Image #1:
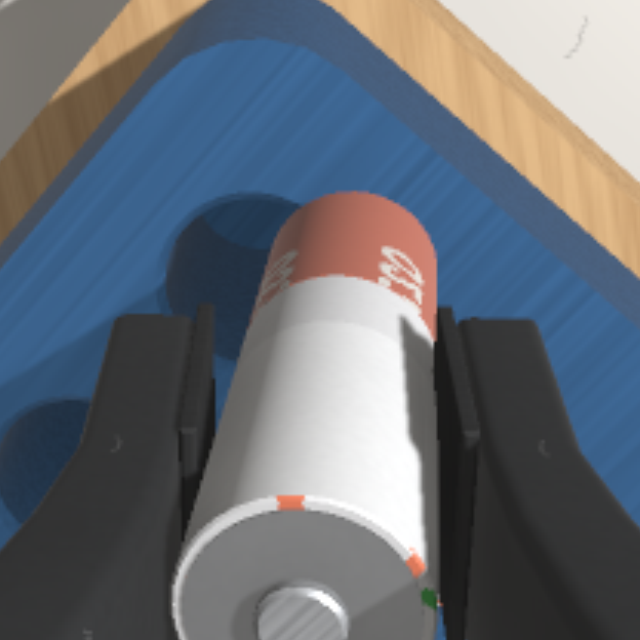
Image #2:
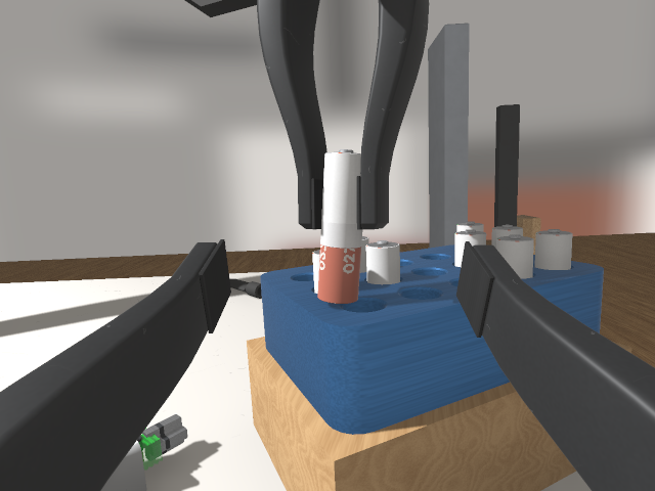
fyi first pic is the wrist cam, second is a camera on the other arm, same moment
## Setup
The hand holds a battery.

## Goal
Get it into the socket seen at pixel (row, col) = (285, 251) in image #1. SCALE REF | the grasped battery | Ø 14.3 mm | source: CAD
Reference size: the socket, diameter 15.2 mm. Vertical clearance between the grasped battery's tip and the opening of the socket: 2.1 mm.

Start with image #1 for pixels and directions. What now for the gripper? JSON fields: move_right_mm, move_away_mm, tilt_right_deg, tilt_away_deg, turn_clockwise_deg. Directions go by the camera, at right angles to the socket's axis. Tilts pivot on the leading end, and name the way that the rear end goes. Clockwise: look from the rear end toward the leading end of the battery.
{"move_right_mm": -8.7, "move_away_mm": 2.1, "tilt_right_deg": 5, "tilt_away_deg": -3, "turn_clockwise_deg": 0}
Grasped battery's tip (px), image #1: (352, 270)
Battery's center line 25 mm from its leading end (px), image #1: (333, 402)
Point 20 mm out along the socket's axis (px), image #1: (242, 374)
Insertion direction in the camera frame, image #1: [0.02, -0.35, 0.94]
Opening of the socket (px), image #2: (363, 304)
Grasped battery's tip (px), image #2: (337, 298)
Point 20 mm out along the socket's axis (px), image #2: (361, 248)
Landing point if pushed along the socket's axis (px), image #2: (338, 304)
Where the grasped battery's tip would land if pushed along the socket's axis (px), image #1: (351, 262)
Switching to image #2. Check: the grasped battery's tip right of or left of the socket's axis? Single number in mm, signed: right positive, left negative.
-8.9
